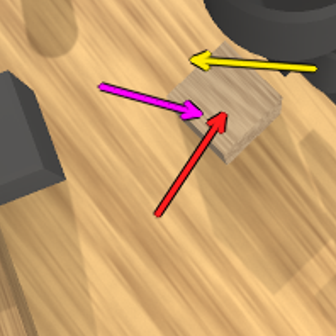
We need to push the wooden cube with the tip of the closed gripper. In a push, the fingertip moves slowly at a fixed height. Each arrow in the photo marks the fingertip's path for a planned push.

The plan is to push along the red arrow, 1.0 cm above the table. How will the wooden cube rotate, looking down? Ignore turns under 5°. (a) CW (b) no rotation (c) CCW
b
